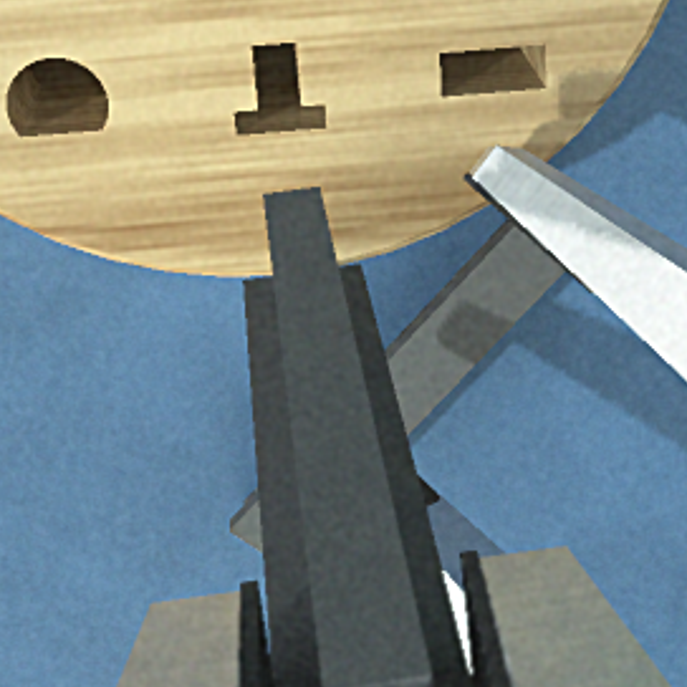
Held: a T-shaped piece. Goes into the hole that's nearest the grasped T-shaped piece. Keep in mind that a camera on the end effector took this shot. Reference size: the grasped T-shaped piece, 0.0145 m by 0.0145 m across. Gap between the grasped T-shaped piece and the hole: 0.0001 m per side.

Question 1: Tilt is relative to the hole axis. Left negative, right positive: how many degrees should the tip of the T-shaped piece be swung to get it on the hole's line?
2°
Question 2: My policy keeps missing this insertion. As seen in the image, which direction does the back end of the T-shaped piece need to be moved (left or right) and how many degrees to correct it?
Left, 2 degrees
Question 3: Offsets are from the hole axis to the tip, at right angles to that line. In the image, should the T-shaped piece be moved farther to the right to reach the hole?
No
